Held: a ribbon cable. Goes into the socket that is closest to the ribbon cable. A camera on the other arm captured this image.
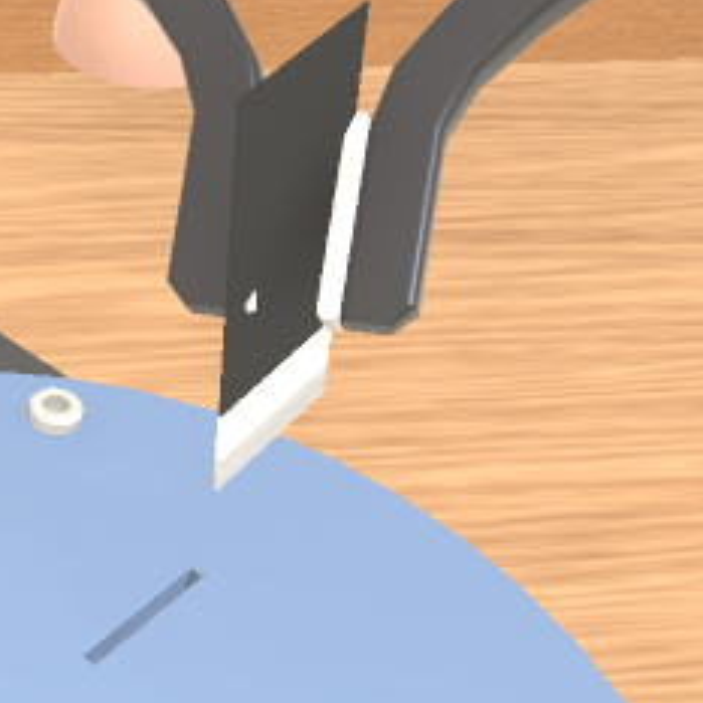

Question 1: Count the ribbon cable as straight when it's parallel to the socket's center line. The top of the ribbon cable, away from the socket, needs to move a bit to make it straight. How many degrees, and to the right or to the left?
8° to the right
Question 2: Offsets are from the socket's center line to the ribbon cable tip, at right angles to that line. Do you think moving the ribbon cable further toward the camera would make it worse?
No
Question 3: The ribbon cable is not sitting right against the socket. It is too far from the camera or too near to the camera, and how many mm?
Too far from the camera, by 4 mm.
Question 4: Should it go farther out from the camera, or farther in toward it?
Farther in toward the camera, 4 mm.
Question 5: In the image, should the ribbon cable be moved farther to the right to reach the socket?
No
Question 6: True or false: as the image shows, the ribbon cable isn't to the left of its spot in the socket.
True
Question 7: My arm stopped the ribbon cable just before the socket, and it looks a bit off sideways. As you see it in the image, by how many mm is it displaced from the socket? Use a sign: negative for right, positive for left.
-8 mm
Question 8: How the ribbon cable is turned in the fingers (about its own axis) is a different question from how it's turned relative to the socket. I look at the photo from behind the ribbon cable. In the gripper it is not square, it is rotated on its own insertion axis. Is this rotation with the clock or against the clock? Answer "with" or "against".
with
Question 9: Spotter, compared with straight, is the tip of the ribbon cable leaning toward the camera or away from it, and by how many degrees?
Away from the camera, 5°
